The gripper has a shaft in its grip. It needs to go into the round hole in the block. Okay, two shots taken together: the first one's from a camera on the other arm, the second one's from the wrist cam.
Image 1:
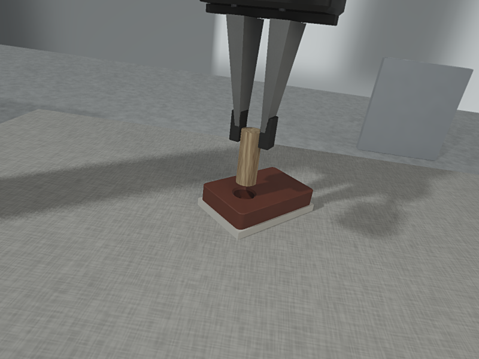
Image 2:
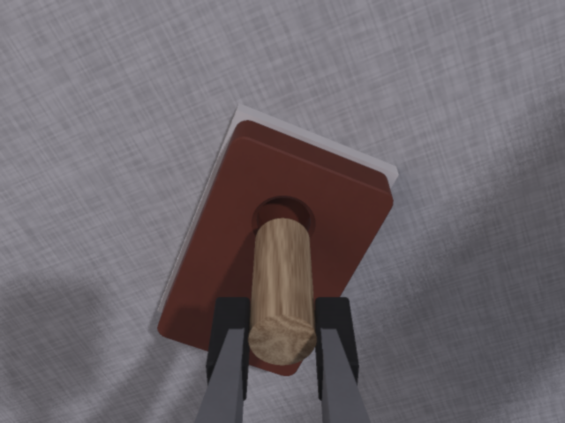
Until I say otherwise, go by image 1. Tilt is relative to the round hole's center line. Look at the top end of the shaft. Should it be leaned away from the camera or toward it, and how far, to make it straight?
Toward the camera, 2 degrees
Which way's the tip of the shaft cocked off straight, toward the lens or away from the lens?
Toward
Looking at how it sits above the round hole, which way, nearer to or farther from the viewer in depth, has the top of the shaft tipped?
Away from the viewer
